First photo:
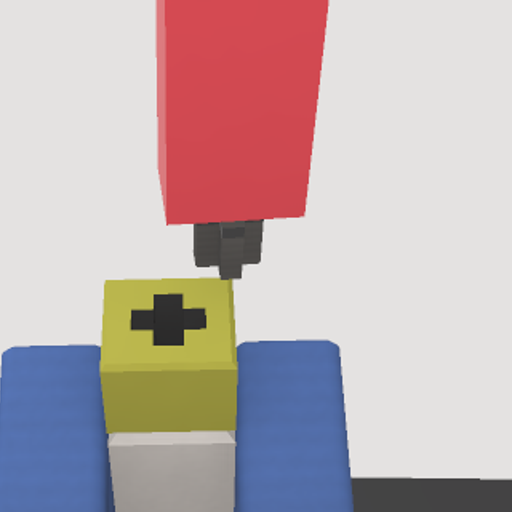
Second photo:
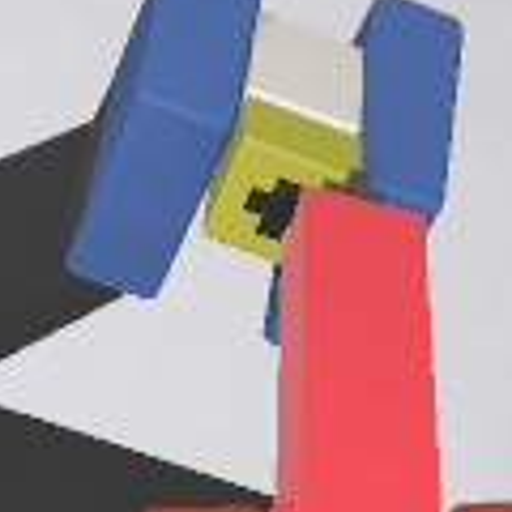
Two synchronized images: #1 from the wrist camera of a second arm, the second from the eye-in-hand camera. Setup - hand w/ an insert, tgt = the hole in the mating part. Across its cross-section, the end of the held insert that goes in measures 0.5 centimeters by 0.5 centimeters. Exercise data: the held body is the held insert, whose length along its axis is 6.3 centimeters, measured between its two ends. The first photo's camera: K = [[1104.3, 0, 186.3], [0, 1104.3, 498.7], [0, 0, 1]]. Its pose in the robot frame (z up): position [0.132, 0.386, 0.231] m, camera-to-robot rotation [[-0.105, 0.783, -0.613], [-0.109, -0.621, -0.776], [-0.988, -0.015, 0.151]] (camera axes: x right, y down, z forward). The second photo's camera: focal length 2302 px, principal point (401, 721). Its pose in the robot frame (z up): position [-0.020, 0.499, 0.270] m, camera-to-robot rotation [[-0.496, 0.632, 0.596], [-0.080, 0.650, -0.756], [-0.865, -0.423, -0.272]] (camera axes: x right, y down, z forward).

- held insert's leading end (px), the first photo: (226, 259)
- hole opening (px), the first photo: (168, 319)
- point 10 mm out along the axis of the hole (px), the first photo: (163, 209)
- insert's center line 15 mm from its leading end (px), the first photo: (235, 78)
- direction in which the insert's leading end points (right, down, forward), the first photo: [-0.01, 0.62, 0.79]
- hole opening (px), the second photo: (279, 209)
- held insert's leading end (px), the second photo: (351, 194)
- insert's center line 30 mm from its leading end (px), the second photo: (355, 416)
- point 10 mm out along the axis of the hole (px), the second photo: (274, 276)
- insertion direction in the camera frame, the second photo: [0.00, -0.69, 0.73]
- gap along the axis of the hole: 1.8 mm
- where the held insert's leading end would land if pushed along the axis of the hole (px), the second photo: (351, 183)
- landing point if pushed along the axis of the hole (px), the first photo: (226, 277)

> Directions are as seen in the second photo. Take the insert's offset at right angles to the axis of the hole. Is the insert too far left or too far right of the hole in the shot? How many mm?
Right, 5.8 mm

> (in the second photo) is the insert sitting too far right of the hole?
yes

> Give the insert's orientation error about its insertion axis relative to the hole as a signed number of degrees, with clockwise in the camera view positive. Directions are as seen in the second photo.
-5°

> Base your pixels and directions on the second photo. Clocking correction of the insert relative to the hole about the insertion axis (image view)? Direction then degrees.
CW 5 deg

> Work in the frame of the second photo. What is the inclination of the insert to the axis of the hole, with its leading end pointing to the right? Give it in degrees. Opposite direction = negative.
-1

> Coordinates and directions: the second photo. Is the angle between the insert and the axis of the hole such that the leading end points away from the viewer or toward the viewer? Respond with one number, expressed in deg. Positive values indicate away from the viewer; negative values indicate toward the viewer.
0
